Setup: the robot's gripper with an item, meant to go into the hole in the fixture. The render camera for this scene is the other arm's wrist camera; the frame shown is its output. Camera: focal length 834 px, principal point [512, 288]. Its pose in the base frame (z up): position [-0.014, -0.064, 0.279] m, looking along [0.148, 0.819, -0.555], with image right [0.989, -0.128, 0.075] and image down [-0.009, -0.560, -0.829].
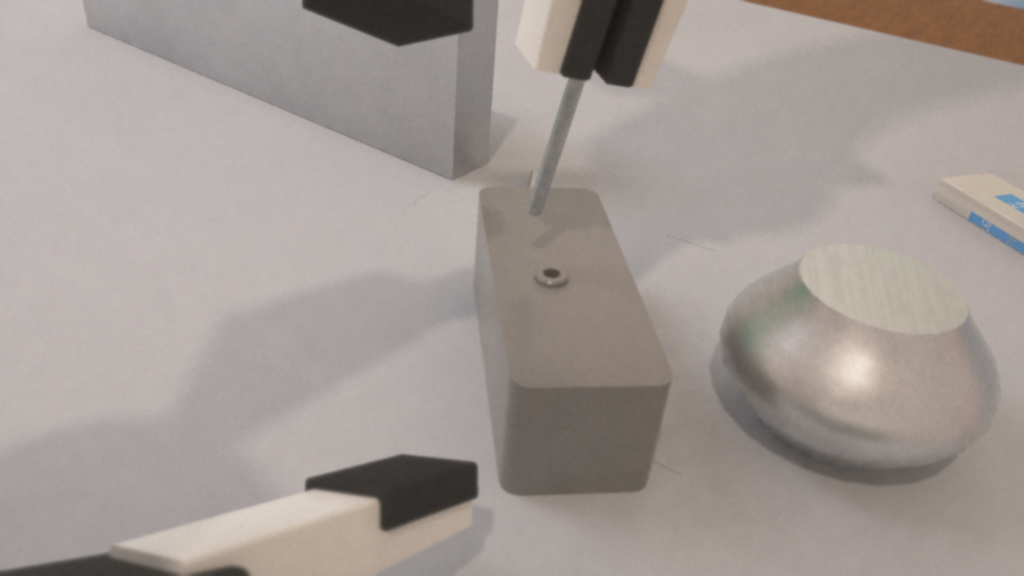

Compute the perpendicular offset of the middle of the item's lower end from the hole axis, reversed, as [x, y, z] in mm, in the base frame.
[3.6, -7.0, 0.0]
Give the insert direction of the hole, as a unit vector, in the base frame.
[0.00, 0.00, -1.00]
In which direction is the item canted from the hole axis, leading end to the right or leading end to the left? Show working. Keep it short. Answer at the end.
Leading end at [533, 212]
20 mm back along its center line: [563, 121]
If it were straight, that would be at [543, 118]
The difference has a component of 20.3 px to the right
At about 5.37 px/mm, that's 20.3 / 5.37 = 3.8 mm
Its top leans asin(3.8 / 20) = 11° that way, so its leading end points to the left
Answer: Left
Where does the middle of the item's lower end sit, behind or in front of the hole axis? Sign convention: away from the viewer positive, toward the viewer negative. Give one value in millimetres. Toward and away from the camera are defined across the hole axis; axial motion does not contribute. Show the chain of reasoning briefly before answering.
Leading end at [533, 212], hole at [551, 273]
Gap along the axis ≈ 9.8 mm
Pushed straight in, it lands at [529, 254]
Its miss has a component of 15.8 px away from the viewer
Scale that way ≈ 2.61 px/mm
Offset = 15.8 / 2.61 = 6.1 mm
Answer: 6.1
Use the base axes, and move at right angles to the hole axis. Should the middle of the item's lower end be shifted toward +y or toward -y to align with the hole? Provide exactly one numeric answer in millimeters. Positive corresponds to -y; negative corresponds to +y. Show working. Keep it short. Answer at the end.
Move to the right ≈ 5.0 mm, along [0.98, -0.21, 0.00]
Move away from the viewer ≈ -6.1 mm, along [0.21, 0.98, 0.00]
y: 5.0 × -0.21 + -6.1 × 0.98 = -7.0 mm
Answer: 7.0
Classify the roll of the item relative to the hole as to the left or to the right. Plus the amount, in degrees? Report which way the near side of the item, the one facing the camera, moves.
Can't tell exactly from this view: somewhere between 12 deg left and 16 deg right. A closer look or another angle would help.
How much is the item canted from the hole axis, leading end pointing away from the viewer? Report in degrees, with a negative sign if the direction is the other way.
-1
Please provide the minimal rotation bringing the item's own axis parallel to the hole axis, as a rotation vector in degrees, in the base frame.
[-1, -11, 0]
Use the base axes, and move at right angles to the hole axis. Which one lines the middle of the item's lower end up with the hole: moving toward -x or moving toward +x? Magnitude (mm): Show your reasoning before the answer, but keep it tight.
Move to the right ≈ 5.0 mm, along [0.98, -0.21, 0.00]
Move away from the viewer ≈ -6.1 mm, along [0.21, 0.98, 0.00]
x: 5.0 × 0.98 + -6.1 × 0.21 = 3.6 mm
Answer: +x, 3.6 mm
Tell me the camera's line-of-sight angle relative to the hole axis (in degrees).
58 deg
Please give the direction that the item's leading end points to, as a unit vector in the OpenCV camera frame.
[-0.26, 0.80, 0.53]
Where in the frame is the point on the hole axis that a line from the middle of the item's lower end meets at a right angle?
[557, 230]
